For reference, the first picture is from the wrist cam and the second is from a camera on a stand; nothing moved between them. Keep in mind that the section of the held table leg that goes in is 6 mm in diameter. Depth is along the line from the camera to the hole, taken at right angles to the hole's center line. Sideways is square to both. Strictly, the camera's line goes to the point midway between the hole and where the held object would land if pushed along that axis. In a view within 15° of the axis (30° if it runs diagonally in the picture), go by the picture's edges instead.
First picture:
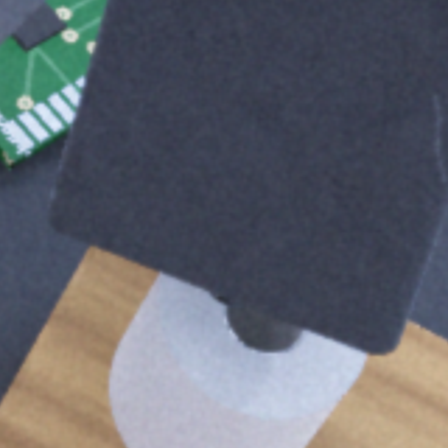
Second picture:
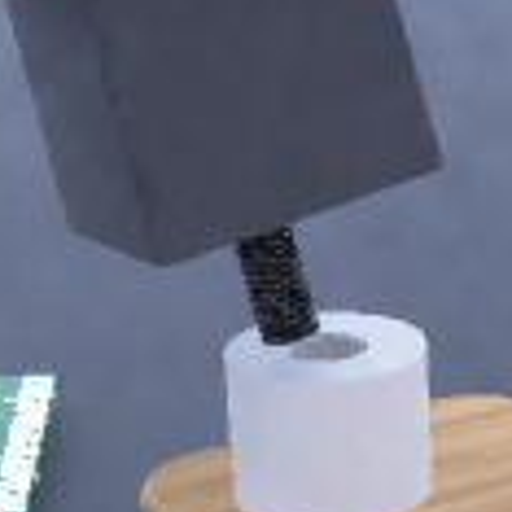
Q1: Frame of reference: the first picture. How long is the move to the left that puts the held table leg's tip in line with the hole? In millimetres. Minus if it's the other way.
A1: -3

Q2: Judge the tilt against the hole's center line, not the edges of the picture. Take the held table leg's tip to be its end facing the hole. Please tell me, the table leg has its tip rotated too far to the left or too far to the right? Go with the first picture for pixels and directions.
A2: Too far to the right.

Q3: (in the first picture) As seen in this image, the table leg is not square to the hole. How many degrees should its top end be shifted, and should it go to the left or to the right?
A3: 10 degrees, to the right

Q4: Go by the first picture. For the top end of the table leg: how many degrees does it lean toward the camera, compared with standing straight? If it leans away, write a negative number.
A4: -7°
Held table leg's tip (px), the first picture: (237, 282)
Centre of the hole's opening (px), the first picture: (267, 309)
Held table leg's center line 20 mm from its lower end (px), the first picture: (292, 111)
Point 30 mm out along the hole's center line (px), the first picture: (398, 111)
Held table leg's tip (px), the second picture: (291, 335)
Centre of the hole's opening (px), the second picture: (325, 346)
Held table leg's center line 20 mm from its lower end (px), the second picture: (233, 133)
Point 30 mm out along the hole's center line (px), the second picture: (306, 36)
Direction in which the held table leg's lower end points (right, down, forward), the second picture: [0.23, 0.92, 0.33]
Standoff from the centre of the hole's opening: 2 mm
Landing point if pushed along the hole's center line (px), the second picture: (292, 354)
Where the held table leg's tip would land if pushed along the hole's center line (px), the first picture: (229, 294)

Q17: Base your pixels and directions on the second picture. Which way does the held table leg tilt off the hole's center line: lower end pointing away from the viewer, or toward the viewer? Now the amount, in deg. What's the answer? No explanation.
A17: 4° toward

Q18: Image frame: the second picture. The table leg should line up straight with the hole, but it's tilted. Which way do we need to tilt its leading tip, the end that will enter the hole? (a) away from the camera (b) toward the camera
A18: a

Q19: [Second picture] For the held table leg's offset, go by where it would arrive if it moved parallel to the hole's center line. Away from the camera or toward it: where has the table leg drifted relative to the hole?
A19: Toward it
